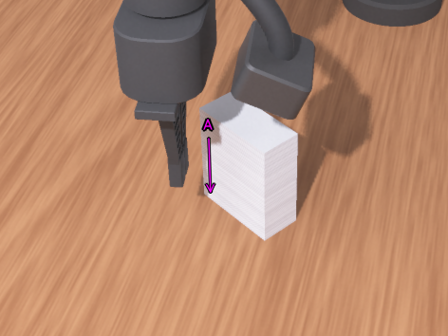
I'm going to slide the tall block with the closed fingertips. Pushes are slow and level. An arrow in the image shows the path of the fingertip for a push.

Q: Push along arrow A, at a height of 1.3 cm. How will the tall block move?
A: It slides, and turns counterclockwise by about 40° (seen from above).

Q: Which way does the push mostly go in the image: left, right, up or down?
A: down
